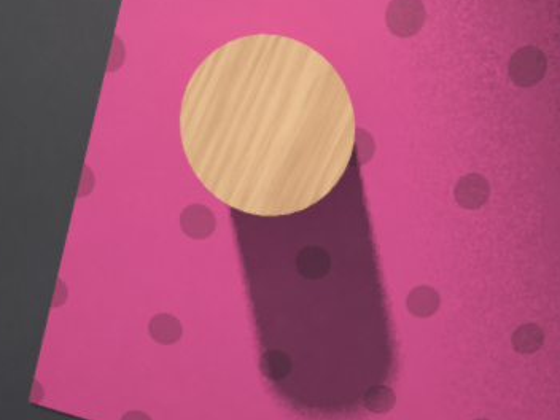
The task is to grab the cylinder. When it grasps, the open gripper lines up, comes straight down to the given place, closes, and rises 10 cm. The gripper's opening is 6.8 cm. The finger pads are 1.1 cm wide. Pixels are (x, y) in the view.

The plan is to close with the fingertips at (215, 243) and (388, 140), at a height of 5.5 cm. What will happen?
It slips out as the fingers close.
